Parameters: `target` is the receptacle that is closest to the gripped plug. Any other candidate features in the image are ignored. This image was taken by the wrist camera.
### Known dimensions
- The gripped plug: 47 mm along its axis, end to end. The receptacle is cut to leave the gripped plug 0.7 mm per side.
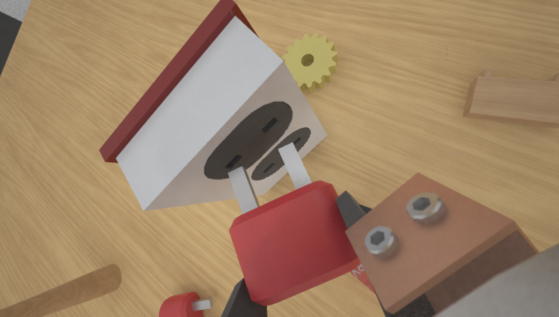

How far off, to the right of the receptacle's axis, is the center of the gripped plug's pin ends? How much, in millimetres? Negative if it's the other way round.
-0.6

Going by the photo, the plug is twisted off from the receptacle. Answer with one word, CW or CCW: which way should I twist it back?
CCW

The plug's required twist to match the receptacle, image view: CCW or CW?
CCW

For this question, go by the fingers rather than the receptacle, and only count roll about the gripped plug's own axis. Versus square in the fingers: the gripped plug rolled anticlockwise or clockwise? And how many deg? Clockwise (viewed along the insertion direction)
13 deg clockwise

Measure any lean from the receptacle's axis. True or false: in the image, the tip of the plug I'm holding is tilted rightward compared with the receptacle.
True

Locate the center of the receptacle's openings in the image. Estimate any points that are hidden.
[251, 144]

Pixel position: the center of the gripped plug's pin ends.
[260, 157]

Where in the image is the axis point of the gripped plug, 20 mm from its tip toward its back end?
[280, 204]

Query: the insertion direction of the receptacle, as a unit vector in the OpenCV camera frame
[-0.62, -0.72, 0.31]

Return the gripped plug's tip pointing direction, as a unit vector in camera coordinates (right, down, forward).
[-0.39, -0.87, 0.30]

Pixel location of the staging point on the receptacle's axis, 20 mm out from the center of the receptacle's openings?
[281, 180]

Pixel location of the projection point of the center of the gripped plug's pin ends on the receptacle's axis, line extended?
[263, 158]

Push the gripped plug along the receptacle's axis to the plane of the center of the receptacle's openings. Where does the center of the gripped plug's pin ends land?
[249, 143]

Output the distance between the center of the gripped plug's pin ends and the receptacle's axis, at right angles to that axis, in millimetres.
2.3
